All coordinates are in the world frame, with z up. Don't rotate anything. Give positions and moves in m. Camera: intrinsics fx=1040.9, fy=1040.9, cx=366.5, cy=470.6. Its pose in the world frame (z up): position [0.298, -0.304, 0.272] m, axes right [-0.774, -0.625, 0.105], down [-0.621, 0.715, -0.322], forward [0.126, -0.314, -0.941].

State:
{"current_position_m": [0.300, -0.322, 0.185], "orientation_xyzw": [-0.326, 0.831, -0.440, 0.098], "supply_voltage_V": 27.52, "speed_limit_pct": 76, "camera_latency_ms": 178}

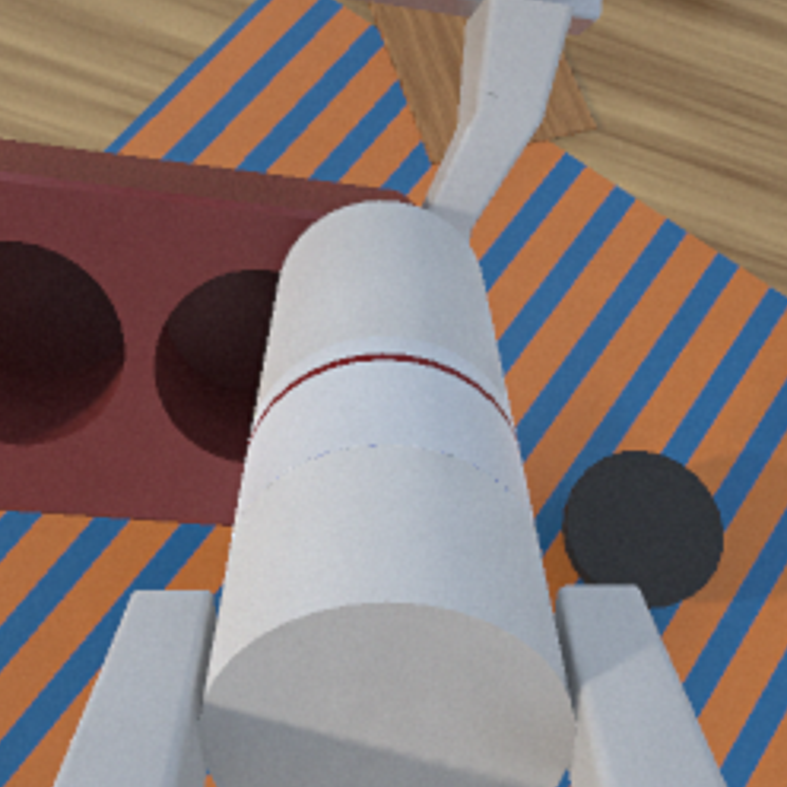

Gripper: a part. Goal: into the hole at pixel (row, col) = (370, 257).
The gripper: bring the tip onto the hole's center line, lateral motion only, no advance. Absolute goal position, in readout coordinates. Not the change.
[0.307, -0.304, 0.178]
